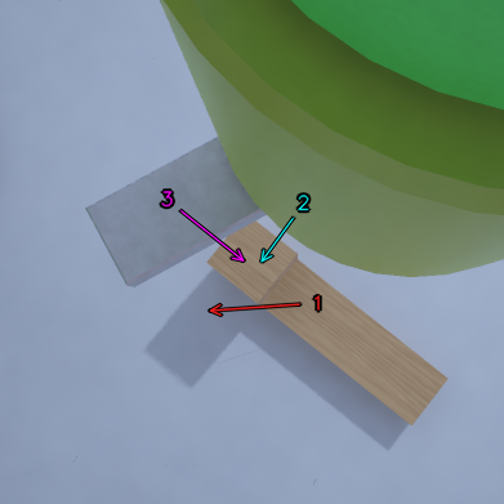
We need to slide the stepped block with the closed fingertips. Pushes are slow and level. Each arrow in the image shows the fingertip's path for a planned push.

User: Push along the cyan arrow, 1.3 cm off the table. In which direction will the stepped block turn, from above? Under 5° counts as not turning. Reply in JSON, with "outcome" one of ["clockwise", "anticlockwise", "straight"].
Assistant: {"outcome": "anticlockwise"}
